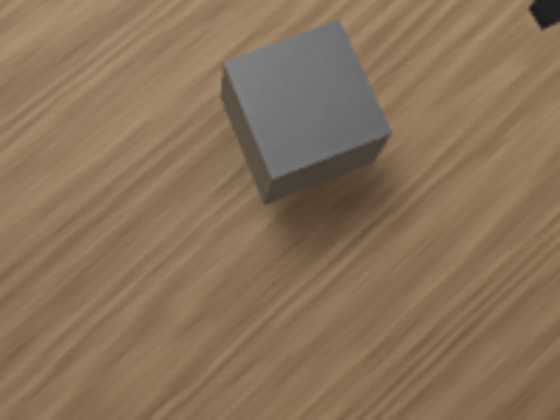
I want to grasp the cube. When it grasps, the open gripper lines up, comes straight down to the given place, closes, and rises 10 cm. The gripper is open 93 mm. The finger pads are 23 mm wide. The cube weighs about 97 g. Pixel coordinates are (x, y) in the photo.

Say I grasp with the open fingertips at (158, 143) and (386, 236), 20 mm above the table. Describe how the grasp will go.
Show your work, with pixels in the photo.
Way in: clear.
The fingers overlap it by 27 mm from their tips.
They meet a corner or a slope.
That's too steep for friction to hold.
Answer: It slips out as the fingers close.
